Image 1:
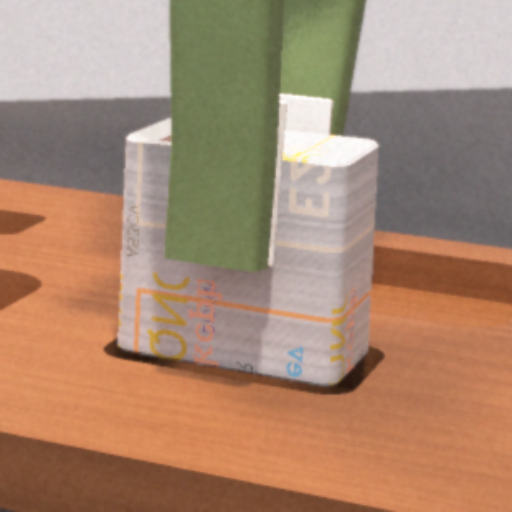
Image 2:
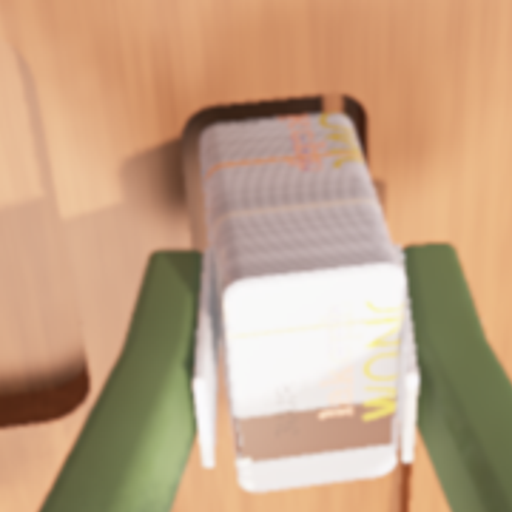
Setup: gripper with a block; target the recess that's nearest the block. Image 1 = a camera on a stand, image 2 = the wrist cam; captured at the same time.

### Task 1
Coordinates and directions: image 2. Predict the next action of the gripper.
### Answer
It's lined up and straight, so guide it straight in.

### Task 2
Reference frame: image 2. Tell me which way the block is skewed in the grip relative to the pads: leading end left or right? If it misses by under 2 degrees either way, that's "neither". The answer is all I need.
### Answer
Left
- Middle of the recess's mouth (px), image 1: (244, 351)
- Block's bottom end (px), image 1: (243, 350)
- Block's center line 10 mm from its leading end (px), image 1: (246, 293)
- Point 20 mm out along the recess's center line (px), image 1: (249, 238)
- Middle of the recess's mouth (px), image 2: (279, 222)
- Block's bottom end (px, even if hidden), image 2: (279, 223)
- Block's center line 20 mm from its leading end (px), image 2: (298, 306)
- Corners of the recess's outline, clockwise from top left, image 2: (177, 108), (369, 89), (365, 317), (200, 337)
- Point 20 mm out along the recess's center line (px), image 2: (298, 304)
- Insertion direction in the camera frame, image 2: [-0.16, -0.63, 0.76]
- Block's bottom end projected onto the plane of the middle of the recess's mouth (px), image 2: (279, 223)
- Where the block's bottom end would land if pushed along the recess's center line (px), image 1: (243, 351)

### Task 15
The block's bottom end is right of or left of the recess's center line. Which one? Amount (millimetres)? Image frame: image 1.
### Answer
0.2 mm left

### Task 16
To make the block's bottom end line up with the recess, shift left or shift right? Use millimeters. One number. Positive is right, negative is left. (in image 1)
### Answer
+0.2
